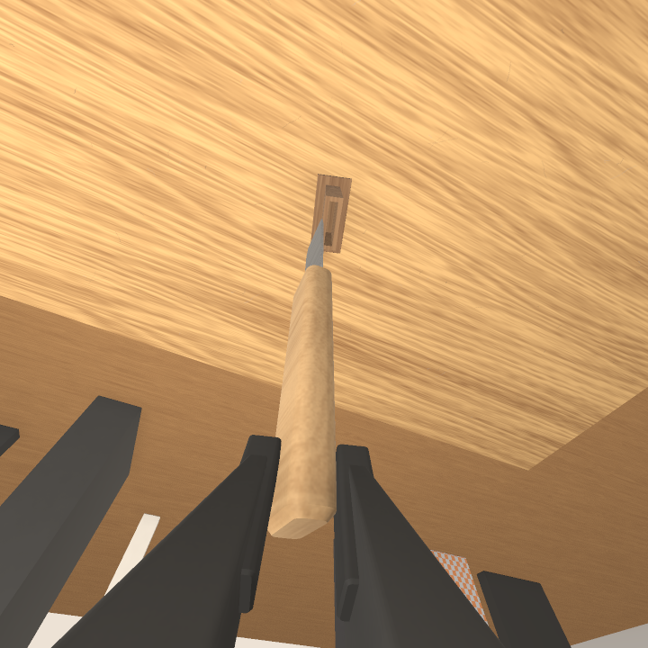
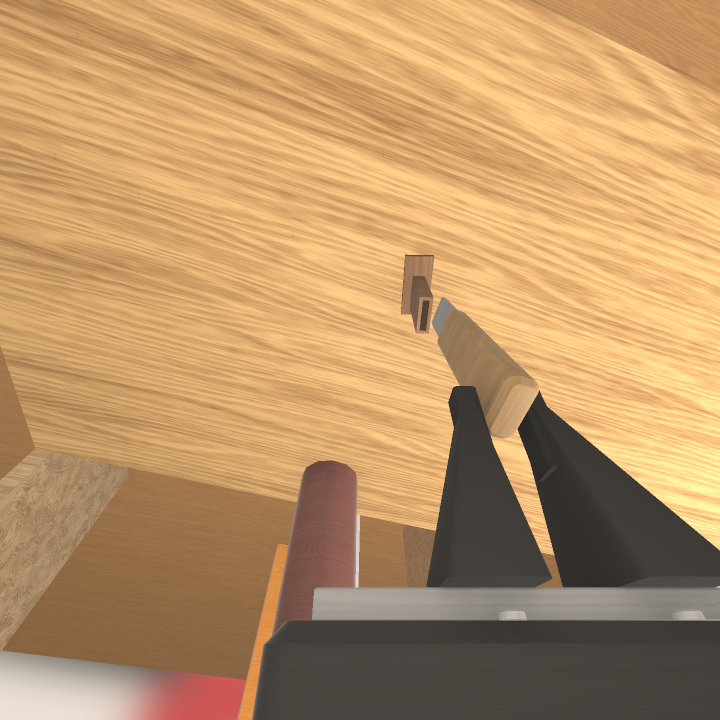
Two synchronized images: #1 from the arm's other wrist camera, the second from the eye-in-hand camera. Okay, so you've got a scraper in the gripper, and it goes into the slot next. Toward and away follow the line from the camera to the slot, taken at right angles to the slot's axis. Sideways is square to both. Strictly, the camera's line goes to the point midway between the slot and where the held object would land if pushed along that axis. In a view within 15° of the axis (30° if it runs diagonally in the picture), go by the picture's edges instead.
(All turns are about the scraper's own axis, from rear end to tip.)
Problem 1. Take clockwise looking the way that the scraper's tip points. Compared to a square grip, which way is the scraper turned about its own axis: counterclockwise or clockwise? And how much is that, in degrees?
Clockwise, 16.9 deg

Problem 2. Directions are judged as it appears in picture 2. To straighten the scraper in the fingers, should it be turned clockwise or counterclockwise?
Counterclockwise

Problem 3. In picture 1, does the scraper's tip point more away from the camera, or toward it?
Away

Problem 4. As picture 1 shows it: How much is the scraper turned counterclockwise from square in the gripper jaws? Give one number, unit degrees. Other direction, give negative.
-16.9
